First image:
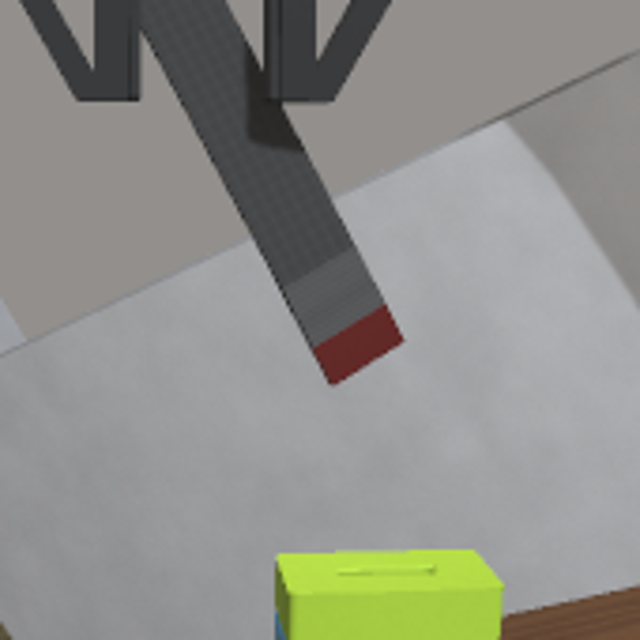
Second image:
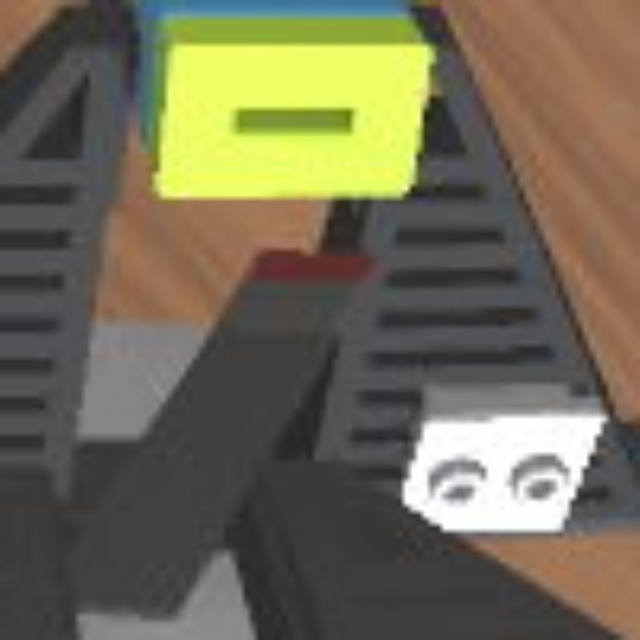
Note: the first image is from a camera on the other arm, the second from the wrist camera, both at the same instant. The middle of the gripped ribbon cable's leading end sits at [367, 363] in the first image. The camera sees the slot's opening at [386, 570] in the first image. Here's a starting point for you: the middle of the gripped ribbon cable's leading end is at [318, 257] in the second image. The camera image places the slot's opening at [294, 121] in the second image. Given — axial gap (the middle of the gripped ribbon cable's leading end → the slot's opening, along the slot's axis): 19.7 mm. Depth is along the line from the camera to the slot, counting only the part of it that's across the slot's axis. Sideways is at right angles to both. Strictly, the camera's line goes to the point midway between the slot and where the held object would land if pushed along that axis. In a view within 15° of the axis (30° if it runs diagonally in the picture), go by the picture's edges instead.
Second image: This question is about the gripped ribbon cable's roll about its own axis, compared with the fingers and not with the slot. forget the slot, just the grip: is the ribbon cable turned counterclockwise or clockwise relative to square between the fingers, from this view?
counterclockwise
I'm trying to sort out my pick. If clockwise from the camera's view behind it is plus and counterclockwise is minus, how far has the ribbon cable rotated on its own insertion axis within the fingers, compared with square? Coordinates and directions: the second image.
-15°
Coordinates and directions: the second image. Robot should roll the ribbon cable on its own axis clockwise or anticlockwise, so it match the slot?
clockwise
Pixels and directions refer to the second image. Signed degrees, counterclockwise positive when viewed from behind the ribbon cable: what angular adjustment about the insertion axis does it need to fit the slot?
-15
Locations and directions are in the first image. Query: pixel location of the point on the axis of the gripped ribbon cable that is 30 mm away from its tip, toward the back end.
[213, 69]
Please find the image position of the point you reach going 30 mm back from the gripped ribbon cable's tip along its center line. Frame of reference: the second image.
[166, 510]
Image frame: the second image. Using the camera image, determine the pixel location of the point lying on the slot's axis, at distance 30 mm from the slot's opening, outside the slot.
[389, 338]
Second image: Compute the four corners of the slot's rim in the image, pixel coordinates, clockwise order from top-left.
[236, 110], [354, 109], [351, 132], [234, 133]
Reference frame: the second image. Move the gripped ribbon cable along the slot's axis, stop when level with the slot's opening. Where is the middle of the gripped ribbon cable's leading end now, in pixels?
[262, 122]
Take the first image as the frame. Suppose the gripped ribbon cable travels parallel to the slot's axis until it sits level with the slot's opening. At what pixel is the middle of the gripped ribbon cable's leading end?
[361, 571]
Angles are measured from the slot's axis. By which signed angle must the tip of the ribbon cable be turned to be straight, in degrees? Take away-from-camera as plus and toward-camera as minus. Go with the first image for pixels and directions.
-7°
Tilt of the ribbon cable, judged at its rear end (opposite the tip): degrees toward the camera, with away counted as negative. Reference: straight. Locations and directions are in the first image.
7°
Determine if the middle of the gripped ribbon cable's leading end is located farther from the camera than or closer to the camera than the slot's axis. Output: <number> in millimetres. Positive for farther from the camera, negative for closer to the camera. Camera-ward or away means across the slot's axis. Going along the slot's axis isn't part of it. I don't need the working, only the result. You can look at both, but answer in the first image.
-0.5
